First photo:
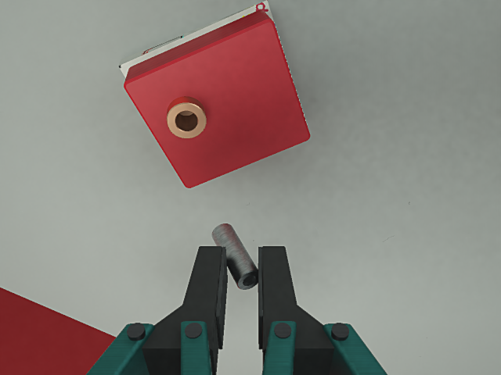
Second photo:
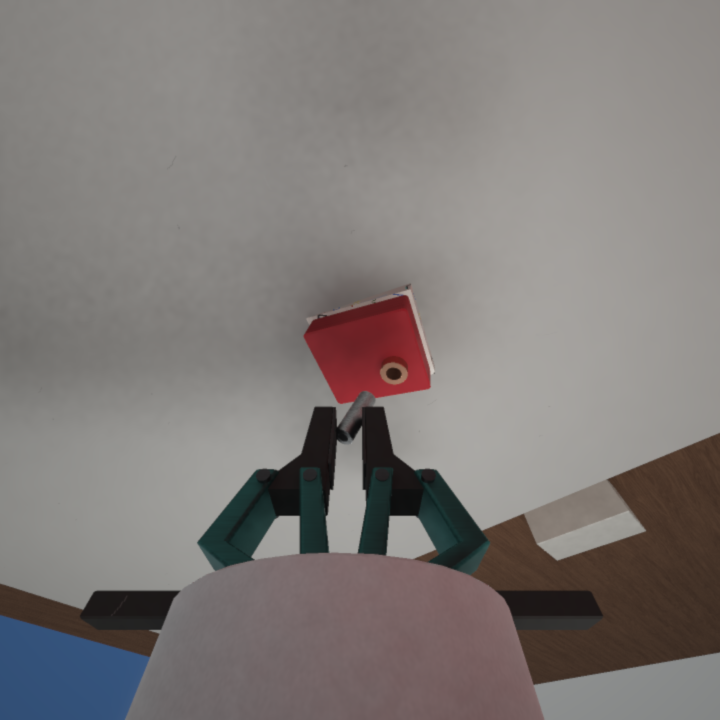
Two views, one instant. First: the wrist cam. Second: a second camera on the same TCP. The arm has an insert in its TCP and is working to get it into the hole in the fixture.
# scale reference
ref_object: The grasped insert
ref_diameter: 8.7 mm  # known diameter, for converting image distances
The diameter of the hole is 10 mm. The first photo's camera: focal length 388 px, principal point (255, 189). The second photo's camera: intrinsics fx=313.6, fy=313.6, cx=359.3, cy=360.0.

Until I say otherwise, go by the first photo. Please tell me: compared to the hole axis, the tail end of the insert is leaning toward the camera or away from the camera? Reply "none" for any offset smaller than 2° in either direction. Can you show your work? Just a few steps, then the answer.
Tip at (222, 232)
20 mm back along its center line: (242, 268)
If it were straight, that would be at (228, 271)
The difference has a component of 0.0 px away from the camera
At about 2.03 px/mm, that's 0.0 / 2.03 = 0.0 mm
Its tail end leans asin(0.0 / 20) = 0° that way
So: none

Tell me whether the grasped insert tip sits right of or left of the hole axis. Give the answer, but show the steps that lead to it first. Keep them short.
Tip at (222, 232), hole at (186, 121)
Gap along the axis ≈ 50.5 mm
Pushed straight in, it lands at (212, 163)
Its miss has a component of 21.9 px right
Scale that way ≈ 2.16 px/mm
Offset = 21.9 / 2.16 = 10.1 mm
So: right

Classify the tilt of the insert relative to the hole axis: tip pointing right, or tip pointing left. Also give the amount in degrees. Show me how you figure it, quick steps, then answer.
Tip at (222, 232)
20 mm back along its center line: (242, 268)
If it were straight, that would be at (228, 271)
The difference has a component of 14.8 px right
At about 2.94 px/mm, that's 14.8 / 2.94 = 5.0 mm
Its tail end leans asin(5.0 / 20) = 14° that way, so its tip points left
So: 14° left

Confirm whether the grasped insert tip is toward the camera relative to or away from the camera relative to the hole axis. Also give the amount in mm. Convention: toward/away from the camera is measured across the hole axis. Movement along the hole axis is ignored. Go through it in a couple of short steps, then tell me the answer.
The first photo: tip at (222, 232), hole at (186, 121)
The second photo: tip at (367, 398), hole at (393, 374)
Let g be the gap along the axis, d the offset away from the first photo's camera, and s the offset to the right in the first photo
s ≈ 10.1 mm
In the first photo it looks 41.9 mm out along the axis: 0.43 g + 0.9 d - 0.06 s = 41.9
In the second photo it looks 12.9 mm out along the axis: 0.61 g - 0.79 d + 0.03 s = 12.9
Solving: g = 50.5 mm, d = 23.1 mm
So: 23.1 mm away

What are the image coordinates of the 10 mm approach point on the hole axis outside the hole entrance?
(187, 131)

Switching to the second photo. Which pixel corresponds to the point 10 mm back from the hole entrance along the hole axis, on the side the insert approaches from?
(392, 384)

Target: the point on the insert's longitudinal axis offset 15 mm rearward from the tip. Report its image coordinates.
(354, 419)

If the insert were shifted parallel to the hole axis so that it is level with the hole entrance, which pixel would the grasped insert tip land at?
(379, 342)
